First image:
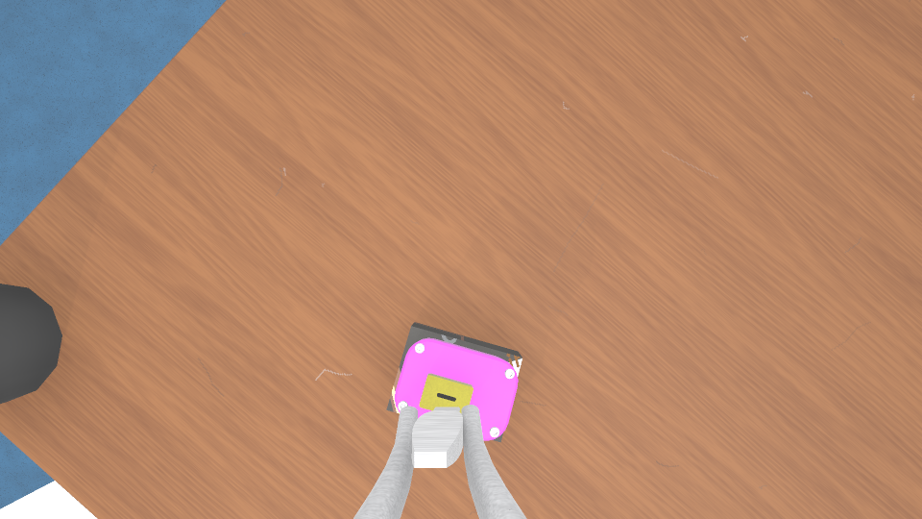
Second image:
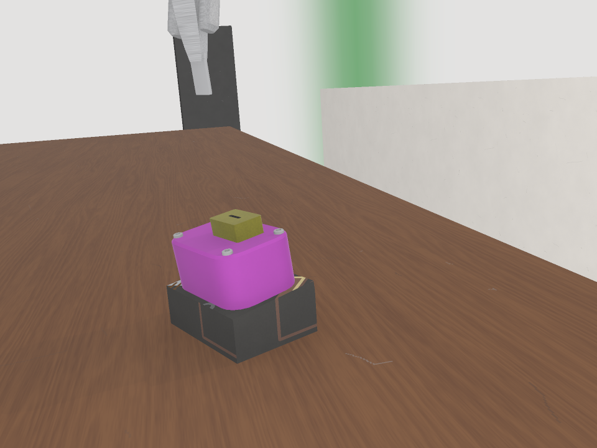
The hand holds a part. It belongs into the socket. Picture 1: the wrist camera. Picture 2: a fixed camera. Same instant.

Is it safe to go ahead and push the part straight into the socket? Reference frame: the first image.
Not yet. Tilt the part's tail end 3° to the right, pivoting on its tip. Turn it 16° clockwise, as seen from its tail end. Move the part 3.9 mm toward the bottom of the picture. Then slide it straight in.

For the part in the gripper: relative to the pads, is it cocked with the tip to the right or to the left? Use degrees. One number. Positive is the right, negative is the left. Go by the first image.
3

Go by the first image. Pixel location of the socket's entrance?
(446, 397)

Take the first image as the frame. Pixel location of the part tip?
(447, 409)

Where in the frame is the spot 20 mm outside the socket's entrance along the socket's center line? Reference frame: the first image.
(446, 404)

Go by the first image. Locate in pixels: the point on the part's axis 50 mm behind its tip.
(436, 441)

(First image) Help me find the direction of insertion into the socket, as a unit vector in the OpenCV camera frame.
[-0.05, 0.15, 0.99]

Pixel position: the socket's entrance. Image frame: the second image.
(234, 216)

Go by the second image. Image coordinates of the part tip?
(204, 94)

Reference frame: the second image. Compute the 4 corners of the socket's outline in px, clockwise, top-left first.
(227, 215), (231, 214), (241, 217), (238, 218)

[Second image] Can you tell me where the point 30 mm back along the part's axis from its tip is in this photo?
(191, 19)

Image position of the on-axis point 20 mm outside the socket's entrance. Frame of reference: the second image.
(226, 174)

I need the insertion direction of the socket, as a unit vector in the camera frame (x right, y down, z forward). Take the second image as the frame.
[0.15, 0.94, 0.30]

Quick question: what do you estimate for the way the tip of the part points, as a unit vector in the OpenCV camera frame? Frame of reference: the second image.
[0.11, 0.93, 0.35]

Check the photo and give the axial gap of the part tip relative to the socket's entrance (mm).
56.0 mm

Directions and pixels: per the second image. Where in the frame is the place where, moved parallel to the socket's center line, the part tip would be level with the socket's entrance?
(229, 219)

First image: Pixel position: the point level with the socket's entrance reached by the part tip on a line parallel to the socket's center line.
(446, 388)
